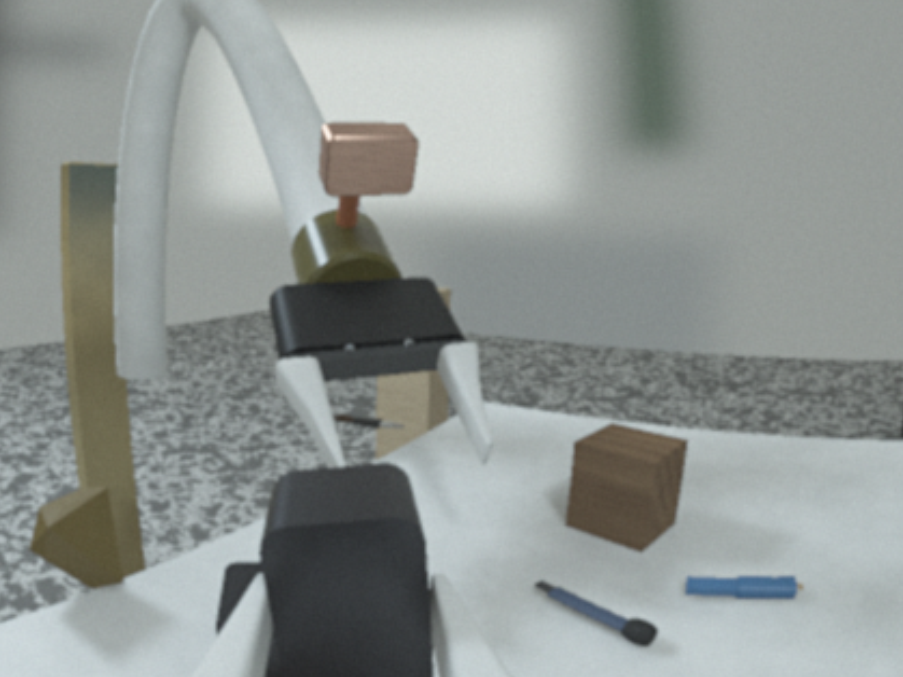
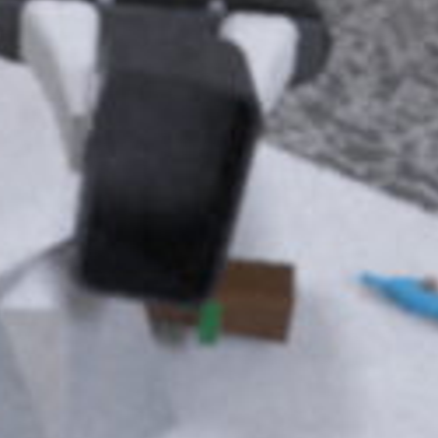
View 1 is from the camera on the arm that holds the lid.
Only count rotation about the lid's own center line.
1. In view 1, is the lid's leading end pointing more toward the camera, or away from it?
Away
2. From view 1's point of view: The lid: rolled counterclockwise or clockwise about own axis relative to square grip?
Counterclockwise
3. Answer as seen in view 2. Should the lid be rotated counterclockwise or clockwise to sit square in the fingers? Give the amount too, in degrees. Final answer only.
Counterclockwise, 5.4°
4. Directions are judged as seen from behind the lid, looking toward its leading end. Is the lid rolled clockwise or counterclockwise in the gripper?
Counterclockwise
